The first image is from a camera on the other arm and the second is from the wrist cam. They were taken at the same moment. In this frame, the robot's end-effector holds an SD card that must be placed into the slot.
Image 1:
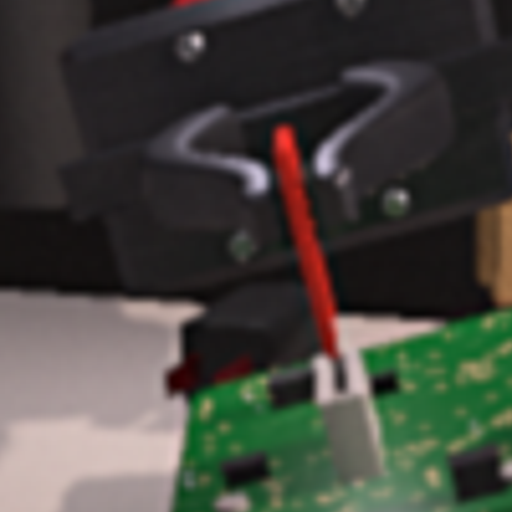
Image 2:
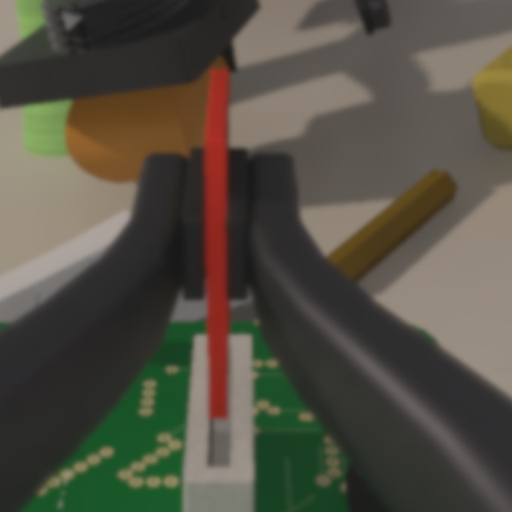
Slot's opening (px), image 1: (339, 374)
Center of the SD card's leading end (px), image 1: (331, 341)
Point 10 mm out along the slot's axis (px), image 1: (324, 314)
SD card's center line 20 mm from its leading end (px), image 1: (300, 217)
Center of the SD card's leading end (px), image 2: (220, 358)
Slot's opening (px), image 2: (221, 400)
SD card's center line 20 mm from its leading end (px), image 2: (218, 200)
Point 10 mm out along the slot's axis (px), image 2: (220, 324)
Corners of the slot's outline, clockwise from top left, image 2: (213, 344), (232, 344), (230, 467), (206, 467)
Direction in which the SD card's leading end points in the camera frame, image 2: [0.00, 0.98, 0.22]
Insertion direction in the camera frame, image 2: [0.00, 0.98, 0.22]
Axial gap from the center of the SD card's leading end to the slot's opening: 5.5 mm
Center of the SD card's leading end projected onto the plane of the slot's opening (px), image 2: (220, 400)
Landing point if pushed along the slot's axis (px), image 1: (339, 374)
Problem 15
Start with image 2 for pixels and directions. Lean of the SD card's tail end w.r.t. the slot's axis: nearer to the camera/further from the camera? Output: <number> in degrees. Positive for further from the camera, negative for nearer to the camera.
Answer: 0
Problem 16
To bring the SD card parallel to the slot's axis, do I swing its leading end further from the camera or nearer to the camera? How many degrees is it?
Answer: 0°
